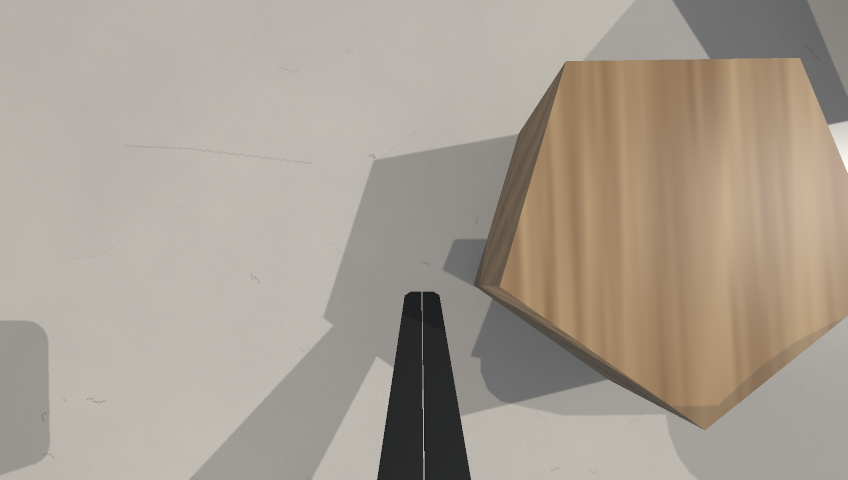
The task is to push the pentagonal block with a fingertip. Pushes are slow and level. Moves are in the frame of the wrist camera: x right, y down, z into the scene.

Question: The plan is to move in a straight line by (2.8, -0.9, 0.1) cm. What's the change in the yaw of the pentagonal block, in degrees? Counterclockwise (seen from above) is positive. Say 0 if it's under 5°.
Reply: 0

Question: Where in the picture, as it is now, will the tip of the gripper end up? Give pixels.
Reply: (543, 259)

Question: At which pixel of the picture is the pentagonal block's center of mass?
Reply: (638, 232)

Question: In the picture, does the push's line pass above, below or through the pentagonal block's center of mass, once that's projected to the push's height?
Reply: Through it

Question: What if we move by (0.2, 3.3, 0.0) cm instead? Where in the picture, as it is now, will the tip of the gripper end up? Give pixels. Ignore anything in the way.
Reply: (431, 441)
